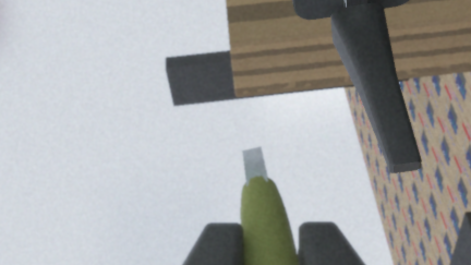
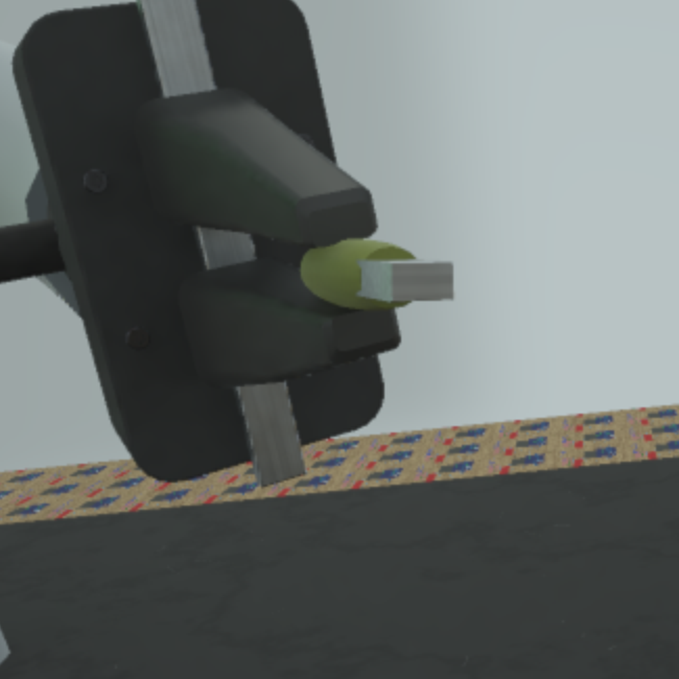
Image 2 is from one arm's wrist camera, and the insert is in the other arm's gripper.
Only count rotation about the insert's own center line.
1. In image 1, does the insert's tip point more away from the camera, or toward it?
away

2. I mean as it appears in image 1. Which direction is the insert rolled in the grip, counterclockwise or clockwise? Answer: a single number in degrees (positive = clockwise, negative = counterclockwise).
-11
